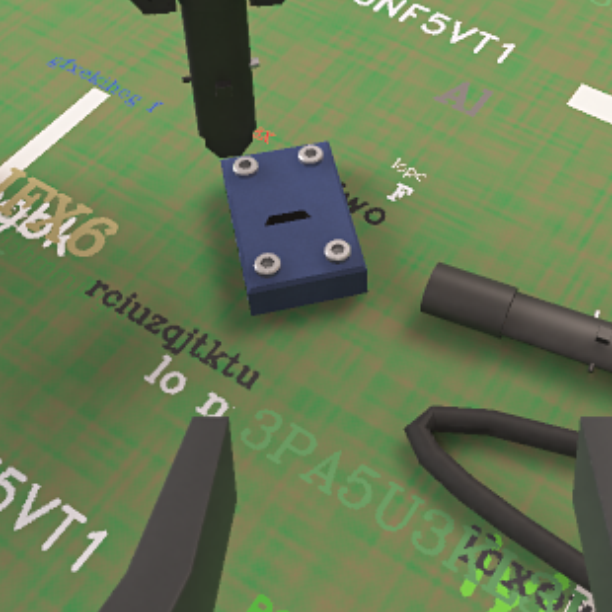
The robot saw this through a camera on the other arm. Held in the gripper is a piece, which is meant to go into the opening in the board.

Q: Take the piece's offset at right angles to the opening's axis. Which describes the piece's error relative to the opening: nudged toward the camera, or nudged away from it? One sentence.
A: It's nudged away from the camera.
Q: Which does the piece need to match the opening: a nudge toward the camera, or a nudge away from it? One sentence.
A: It needs a nudge toward the camera.
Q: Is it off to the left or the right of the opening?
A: left
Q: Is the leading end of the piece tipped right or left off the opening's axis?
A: Left
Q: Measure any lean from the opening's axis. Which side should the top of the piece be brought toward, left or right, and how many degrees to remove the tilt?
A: Left, 2°
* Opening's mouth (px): (287, 217)
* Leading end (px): (230, 155)
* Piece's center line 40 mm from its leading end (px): (214, 13)
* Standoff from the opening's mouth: 20 mm
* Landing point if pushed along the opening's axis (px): (239, 213)
